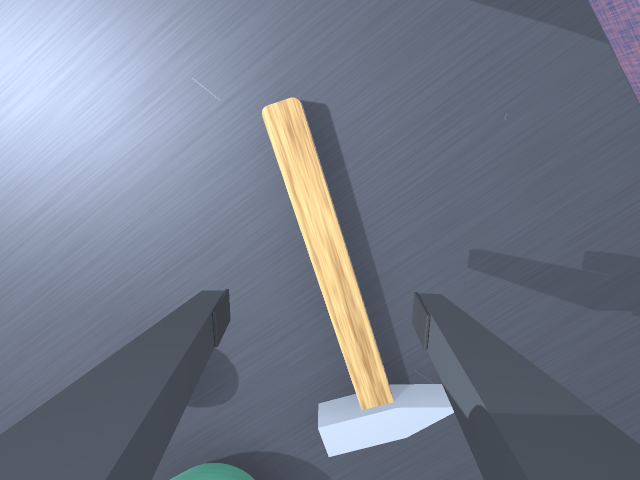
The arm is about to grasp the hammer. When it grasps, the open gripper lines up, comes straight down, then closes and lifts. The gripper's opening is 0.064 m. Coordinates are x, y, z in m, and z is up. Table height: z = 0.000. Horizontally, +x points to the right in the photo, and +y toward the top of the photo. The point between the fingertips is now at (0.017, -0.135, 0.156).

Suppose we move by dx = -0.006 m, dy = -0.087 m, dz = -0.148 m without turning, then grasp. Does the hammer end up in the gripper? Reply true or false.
false

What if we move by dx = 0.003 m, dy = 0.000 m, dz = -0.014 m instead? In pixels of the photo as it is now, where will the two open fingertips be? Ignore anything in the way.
(247, 289) and (414, 291)

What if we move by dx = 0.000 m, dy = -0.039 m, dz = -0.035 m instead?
(252, 349) and (391, 351)

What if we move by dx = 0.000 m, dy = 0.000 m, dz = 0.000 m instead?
(230, 304) and (413, 307)

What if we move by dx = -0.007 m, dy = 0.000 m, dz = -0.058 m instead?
(242, 254) and (374, 256)

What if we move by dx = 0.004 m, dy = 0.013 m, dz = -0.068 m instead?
(266, 222) and (393, 224)

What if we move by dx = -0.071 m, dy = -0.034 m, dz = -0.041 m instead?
(102, 333) and (238, 335)

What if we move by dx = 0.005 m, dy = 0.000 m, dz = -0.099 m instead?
(276, 232) and (386, 234)

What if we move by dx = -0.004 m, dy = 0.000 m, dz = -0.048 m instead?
(245, 260) and (383, 262)
